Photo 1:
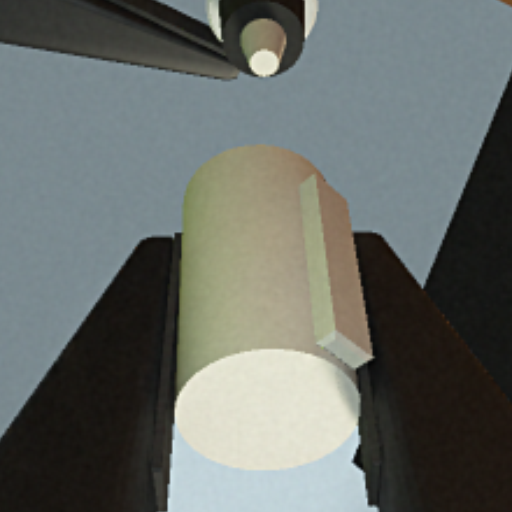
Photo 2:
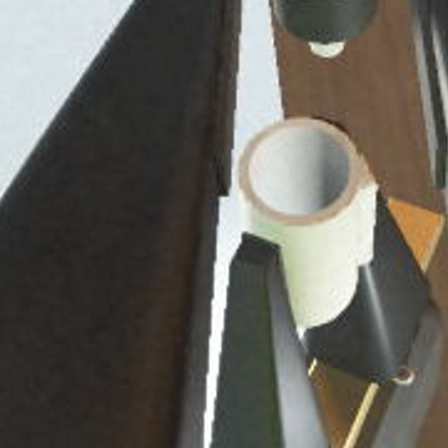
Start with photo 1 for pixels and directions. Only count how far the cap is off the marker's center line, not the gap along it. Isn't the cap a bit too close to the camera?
No
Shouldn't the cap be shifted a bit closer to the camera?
Yes
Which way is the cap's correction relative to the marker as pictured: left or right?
Right
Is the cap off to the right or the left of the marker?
It's off to the left.
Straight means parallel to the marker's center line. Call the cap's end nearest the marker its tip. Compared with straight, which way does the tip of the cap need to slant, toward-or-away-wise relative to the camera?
Away from the camera
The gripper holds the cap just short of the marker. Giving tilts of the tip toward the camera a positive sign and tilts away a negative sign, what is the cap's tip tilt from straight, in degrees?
+2°
